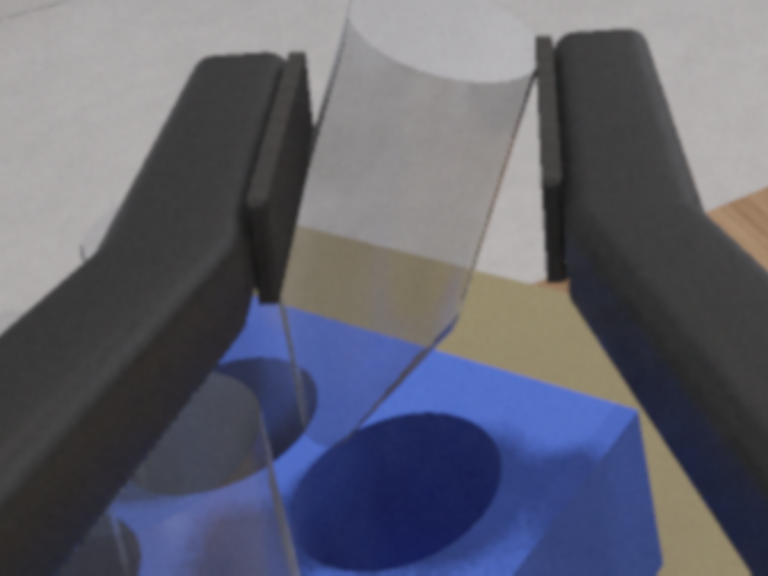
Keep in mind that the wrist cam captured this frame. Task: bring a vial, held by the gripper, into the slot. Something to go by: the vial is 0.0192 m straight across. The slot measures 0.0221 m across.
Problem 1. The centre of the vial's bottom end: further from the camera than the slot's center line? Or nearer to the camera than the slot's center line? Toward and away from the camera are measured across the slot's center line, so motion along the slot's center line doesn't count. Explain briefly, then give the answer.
Lower end at (326, 430), slot at (396, 486)
Gap along the axis ≈ 7.1 mm
Pushed straight in, it lands at (340, 487)
Its miss has a component of 17.9 px further from the camera
Scale that way ≈ 6.58 px/mm
Offset = 17.9 / 6.58 = 2.7 mm
=> Further

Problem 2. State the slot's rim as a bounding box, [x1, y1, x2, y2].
[290, 411, 501, 572]

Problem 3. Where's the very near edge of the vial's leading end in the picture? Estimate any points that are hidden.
(329, 447)

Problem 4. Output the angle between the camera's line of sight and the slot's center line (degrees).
51

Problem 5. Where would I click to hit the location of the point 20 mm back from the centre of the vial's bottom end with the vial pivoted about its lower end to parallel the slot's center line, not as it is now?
(288, 260)
